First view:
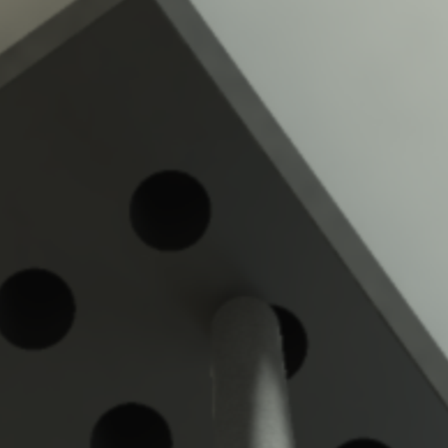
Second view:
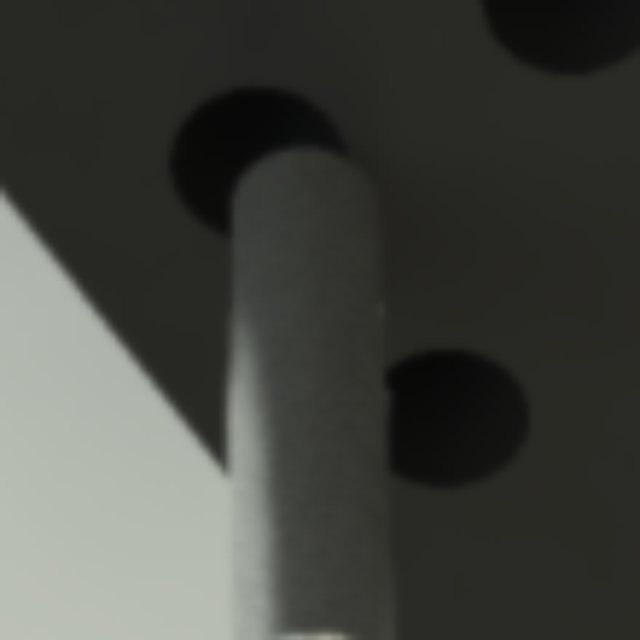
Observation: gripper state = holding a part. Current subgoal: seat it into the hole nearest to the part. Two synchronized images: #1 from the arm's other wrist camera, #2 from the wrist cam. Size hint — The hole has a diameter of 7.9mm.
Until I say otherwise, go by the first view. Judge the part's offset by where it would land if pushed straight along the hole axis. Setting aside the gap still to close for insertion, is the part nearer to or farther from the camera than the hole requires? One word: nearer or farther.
nearer
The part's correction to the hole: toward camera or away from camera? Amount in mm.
Away from camera, 1.9 mm.
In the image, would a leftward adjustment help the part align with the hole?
No
